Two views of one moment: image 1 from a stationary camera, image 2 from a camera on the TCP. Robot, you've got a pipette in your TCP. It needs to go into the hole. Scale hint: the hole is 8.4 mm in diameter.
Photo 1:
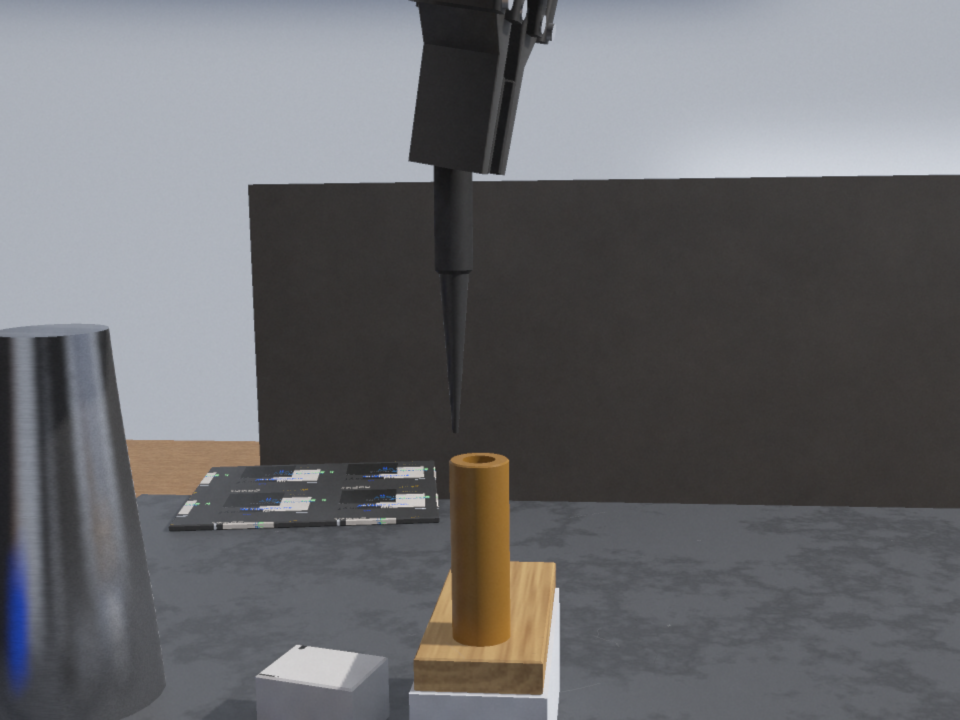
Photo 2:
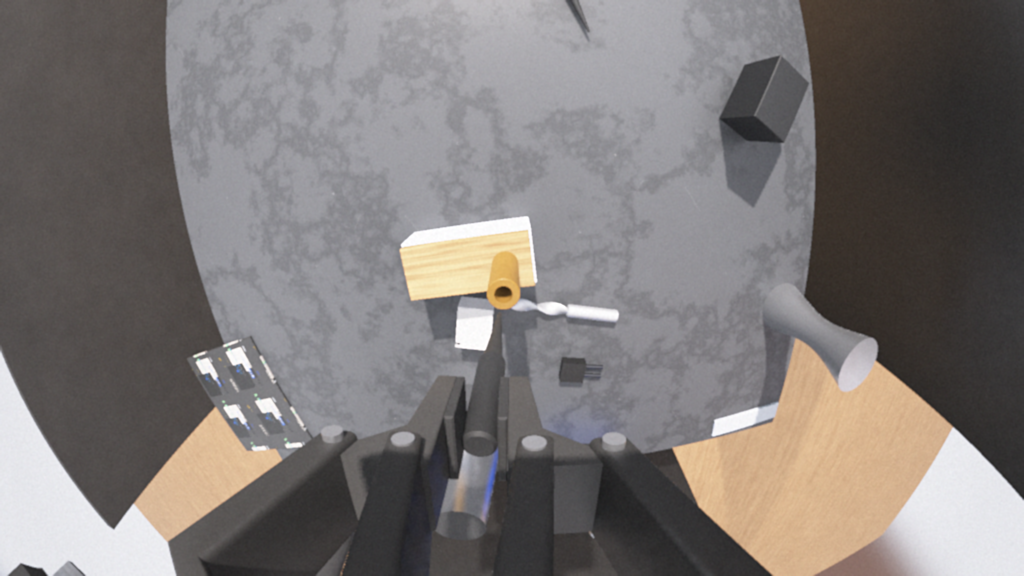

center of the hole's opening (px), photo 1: [479, 459]
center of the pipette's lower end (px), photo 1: [455, 432]
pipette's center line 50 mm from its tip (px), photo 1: [453, 235]
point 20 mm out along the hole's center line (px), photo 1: [477, 381]
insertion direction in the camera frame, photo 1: [0.01, 0.99, 0.15]
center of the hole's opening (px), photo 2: [503, 294]
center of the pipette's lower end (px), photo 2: [499, 313]
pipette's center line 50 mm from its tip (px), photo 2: [489, 377]
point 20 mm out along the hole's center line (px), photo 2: [502, 313]
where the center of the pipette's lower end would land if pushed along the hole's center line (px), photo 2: [500, 307]
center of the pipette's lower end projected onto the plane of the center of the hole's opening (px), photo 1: [455, 456]
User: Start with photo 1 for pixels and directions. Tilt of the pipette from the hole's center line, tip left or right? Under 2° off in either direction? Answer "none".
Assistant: none
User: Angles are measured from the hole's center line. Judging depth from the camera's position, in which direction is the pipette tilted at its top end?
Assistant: Away from the camera's position
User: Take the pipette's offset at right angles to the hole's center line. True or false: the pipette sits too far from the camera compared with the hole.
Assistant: True
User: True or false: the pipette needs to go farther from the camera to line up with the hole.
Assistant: False
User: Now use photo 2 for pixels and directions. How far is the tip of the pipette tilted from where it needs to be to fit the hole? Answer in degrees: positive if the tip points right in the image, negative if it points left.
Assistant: +2°
